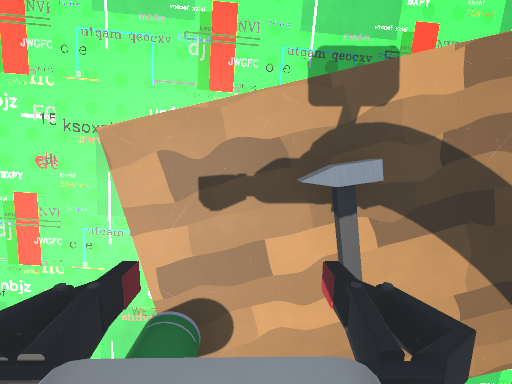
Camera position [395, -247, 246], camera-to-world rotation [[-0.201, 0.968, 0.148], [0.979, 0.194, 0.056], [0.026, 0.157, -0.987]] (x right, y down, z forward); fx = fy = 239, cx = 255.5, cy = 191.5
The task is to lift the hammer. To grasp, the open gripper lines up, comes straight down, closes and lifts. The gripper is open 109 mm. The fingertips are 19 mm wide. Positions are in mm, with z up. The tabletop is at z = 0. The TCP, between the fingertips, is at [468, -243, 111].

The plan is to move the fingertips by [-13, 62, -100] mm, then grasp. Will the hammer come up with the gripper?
No.

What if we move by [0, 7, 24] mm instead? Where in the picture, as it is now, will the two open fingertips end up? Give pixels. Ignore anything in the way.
[133, 302] and [350, 301]

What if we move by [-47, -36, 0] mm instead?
[86, 187] and [281, 189]

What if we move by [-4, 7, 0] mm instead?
[153, 271] and [335, 271]

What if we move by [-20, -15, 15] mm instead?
[102, 249] and [312, 250]

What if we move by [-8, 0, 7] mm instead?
[136, 268] and [328, 268]

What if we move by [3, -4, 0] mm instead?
[132, 279] and [314, 279]

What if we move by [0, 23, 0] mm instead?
[178, 282] and [357, 282]

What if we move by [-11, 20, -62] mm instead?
[199, 231] and [326, 231]
